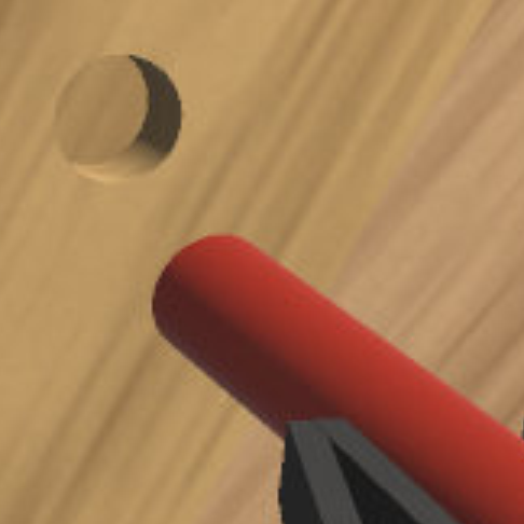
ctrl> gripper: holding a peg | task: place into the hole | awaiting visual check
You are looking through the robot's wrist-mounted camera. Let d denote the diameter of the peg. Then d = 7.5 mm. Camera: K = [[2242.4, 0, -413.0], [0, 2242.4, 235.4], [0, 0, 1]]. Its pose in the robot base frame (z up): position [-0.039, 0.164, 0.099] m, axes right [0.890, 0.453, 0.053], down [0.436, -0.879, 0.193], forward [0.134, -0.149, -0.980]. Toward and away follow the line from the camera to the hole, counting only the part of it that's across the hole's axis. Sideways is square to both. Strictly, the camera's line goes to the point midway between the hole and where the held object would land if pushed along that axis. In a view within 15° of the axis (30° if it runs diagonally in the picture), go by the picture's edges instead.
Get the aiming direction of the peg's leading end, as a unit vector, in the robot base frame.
[-0.25, 0.08, -0.96]
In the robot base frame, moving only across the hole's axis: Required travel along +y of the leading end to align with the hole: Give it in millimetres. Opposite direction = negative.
6.6
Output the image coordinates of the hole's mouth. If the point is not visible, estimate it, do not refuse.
(118, 119)
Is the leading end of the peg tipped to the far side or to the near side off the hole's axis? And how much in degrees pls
Near side, 15°
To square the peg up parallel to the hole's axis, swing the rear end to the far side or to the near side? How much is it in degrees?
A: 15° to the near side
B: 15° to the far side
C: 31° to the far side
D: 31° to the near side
A
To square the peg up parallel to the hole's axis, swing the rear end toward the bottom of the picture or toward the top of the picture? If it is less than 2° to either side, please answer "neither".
Up
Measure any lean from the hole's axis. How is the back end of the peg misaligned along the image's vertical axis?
Tilted down
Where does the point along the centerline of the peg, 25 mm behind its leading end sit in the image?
(463, 492)
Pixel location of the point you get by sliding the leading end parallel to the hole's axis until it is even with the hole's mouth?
(163, 262)
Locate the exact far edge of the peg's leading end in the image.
(256, 318)
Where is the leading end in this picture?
(210, 293)
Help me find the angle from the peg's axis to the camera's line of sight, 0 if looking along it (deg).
38°
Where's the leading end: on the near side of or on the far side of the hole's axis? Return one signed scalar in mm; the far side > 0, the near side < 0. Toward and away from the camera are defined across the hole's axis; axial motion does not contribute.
7.4
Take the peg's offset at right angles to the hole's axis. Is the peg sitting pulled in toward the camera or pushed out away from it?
Pushed out away from the camera, 7.4 mm.
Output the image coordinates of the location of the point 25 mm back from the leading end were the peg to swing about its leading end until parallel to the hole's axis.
(381, 408)
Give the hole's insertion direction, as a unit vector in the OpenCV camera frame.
[-0.05, -0.19, 0.98]
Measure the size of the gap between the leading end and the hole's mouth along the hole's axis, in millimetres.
9.0 mm
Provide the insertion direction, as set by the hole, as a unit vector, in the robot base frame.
[0.00, 0.00, -1.00]
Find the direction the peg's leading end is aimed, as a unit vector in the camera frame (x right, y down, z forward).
[-0.24, -0.36, 0.90]
